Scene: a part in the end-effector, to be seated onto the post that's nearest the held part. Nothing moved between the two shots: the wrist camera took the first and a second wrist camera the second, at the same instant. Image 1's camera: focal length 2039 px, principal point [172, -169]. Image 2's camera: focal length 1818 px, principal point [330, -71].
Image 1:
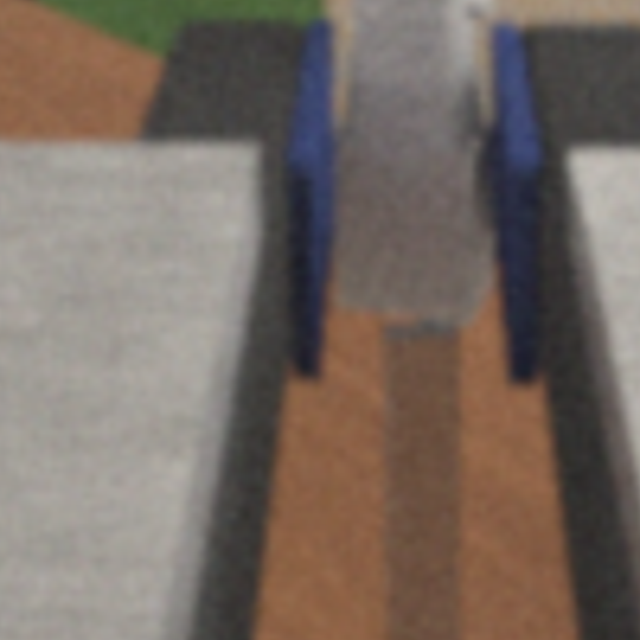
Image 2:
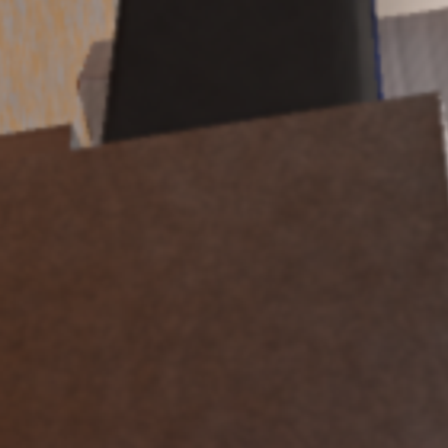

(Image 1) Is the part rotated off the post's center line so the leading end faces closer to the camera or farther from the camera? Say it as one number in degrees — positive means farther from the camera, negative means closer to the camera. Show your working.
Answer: Leading end at [414, 297]
20 mm back along its center line: [412, 75]
If it were straight, that would be at [412, 75]
The difference has a component of 0.0 px farther from the camera
At about 3.84 px/mm, that's 0.0 / 3.84 = 0.0 mm
Its rear end leans asin(0.0 / 20) = 0° that way
Answer: 0
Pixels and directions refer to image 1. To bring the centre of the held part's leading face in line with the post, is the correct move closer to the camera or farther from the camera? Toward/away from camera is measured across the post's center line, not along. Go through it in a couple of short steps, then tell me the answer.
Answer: Image 1: leading end at [414, 297], post at [421, 329]
Image 2: leading end at [99, 127], post at [82, 162]
Let g be the gap along the axis, d the offset away from image 1's camera, and s the offset to the right in image 1
s ≈ -0.6 mm
In image 1 it looks 2.6 mm out along the axis: 0.9 g + 0.43 d = 2.6
In image 2 it looks -2.6 mm across the axis (down is positive): -0.63 d + 0.78 s = -2.6
Solving: g = 1.3 mm, d = 3.4 mm
Answer: Closer
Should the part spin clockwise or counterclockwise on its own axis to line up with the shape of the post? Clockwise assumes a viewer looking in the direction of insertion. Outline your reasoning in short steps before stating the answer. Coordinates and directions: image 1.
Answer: Across its leading end, its midline runs from [347, 288] to [482, 306]
Matched to the post, that would run from [345, 300] to [483, 294]
So it's rolled about 24° clockwise
Answer: Counterclockwise
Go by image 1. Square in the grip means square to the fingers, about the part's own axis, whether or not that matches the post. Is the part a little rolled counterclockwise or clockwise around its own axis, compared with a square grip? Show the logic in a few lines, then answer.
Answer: Across its leading end, its midline runs from [347, 288] to [482, 306]
Square in the fingers, that would run from [344, 296] to [484, 299]
So it's rolled about 15° clockwise
Answer: Clockwise
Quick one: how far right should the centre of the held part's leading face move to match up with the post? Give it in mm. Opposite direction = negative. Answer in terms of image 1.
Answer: 0.6
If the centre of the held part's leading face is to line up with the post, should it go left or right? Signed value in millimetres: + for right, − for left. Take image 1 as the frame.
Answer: 0.6
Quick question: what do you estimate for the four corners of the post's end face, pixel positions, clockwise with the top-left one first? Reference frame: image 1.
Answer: [381, 323], [455, 319], [461, 335], [386, 338]
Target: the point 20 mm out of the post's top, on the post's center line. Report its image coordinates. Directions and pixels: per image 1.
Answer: [420, 103]
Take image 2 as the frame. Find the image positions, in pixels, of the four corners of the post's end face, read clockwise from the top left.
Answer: [72, 122], [93, 173], [91, 201], [70, 151]
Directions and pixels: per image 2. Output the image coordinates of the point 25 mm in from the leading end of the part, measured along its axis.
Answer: [404, 78]
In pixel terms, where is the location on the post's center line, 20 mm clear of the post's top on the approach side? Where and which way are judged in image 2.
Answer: [329, 123]
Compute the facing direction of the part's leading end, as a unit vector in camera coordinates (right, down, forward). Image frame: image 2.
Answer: [-0.98, 0.16, 0.08]
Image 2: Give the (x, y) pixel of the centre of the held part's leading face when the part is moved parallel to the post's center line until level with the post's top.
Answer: [83, 130]
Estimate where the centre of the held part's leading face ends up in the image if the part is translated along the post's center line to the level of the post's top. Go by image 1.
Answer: [414, 311]
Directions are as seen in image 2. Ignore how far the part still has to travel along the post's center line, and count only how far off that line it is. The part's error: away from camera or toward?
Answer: Away from the camera.
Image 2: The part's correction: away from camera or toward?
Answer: Toward the camera.
